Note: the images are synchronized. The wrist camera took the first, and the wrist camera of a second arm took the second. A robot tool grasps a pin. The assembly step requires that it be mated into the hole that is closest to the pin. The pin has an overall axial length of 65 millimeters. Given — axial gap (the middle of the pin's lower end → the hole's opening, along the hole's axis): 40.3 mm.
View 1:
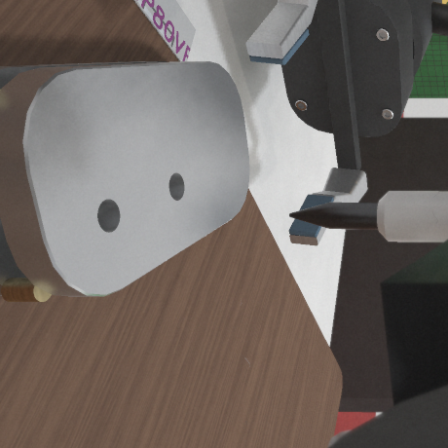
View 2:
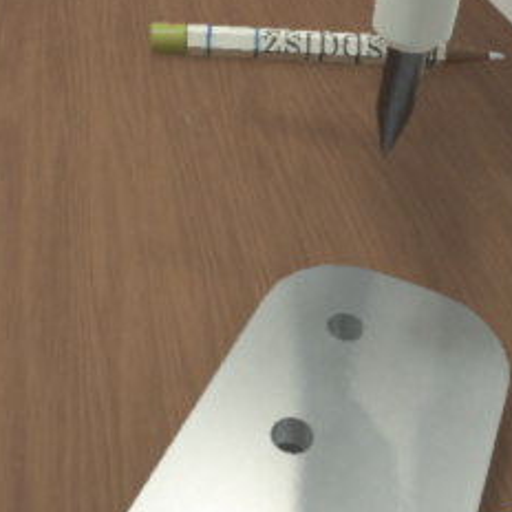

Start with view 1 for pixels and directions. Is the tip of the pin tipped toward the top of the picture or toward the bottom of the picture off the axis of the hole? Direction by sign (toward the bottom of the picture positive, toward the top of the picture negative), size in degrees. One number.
0
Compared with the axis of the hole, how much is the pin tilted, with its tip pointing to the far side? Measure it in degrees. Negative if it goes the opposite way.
0
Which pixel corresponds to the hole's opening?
[109, 215]
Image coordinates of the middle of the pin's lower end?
[290, 215]
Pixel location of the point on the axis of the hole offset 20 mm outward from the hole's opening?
[198, 216]
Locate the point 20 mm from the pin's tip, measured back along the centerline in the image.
[380, 216]
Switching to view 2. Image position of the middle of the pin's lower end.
[384, 156]
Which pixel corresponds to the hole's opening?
[345, 327]
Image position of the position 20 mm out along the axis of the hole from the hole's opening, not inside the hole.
[362, 250]
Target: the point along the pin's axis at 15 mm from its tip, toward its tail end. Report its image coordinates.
[401, 72]
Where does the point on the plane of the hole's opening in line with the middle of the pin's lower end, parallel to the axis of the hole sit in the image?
[347, 327]
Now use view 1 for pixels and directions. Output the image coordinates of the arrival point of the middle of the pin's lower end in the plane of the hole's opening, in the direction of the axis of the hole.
[108, 214]
